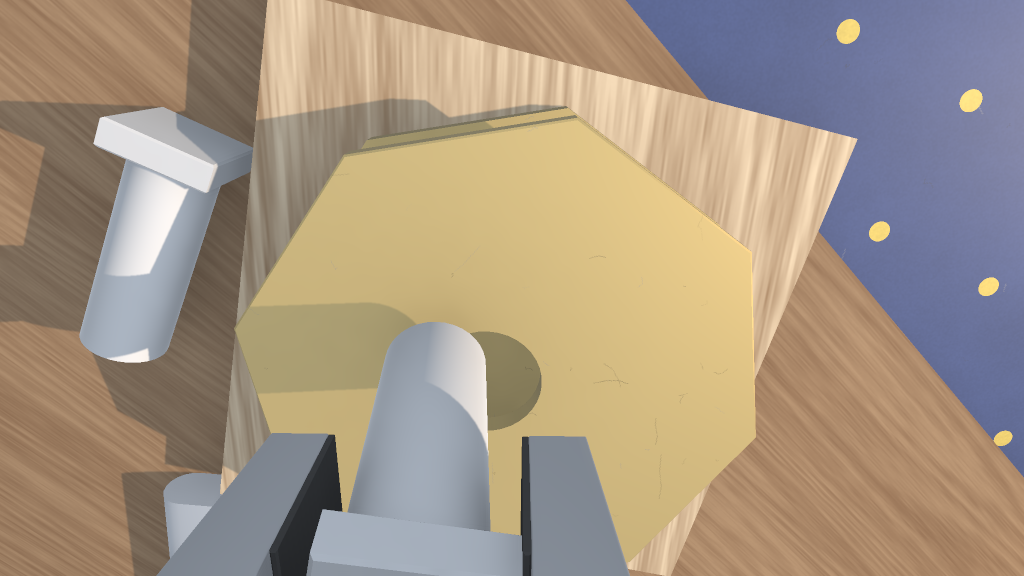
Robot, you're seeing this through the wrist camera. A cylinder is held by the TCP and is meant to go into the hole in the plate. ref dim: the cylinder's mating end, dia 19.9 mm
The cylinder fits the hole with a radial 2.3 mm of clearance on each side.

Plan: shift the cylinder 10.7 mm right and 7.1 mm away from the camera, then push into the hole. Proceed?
Not yet. Tilt the cylinder's rear end 4 degrees left and 4 degrees toward the camera, pivoting on its tip. Then make that move, and slide it straight in.

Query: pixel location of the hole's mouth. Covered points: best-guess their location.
[485, 382]

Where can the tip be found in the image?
[435, 365]

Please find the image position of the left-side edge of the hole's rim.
[429, 375]

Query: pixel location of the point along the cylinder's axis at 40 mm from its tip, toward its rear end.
[419, 523]

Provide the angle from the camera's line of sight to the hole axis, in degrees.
30 degrees

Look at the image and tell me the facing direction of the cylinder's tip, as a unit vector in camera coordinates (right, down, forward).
[-0.06, -0.42, 0.91]

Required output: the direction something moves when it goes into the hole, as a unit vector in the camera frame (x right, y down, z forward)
[-0.01, -0.35, 0.94]

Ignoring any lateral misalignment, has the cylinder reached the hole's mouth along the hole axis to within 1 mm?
no

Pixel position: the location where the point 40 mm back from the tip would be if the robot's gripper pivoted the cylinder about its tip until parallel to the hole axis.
[402, 506]

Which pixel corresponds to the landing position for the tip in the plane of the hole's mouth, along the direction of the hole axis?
[440, 346]
